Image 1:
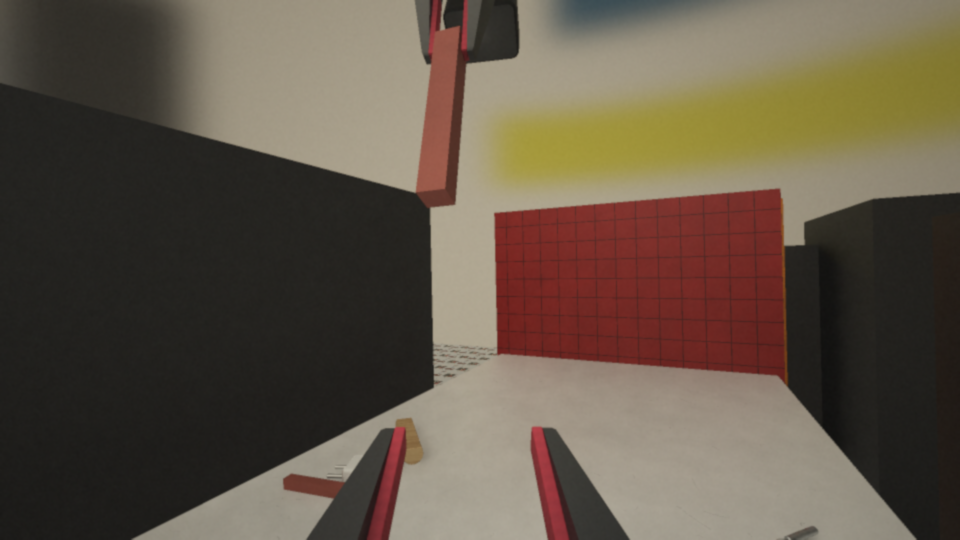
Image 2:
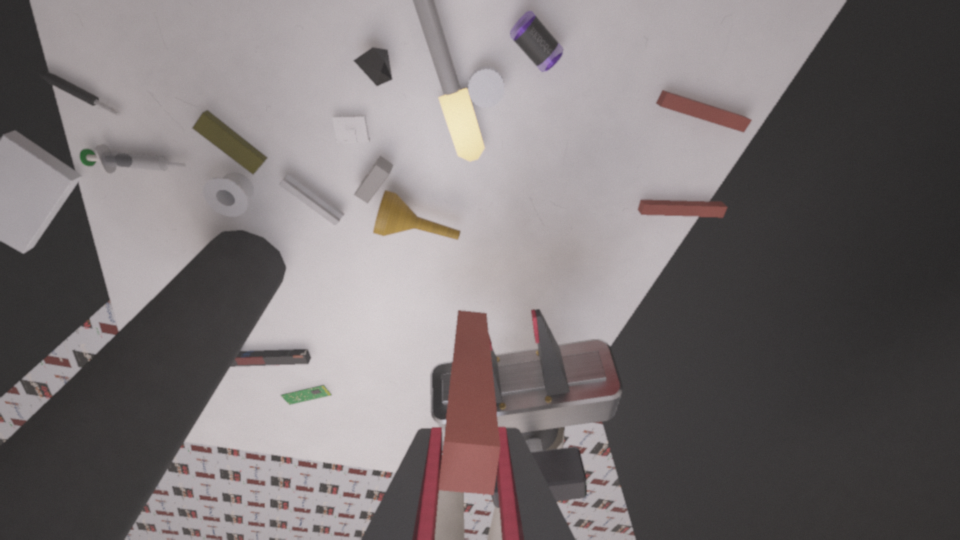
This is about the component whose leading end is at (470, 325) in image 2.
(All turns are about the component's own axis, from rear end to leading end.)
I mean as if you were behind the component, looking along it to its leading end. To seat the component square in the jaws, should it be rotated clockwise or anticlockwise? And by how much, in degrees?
6° anticlockwise

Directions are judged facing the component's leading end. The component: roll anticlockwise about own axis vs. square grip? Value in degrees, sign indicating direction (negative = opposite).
+6

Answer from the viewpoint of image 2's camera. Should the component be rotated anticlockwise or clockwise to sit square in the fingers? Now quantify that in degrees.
6° anticlockwise
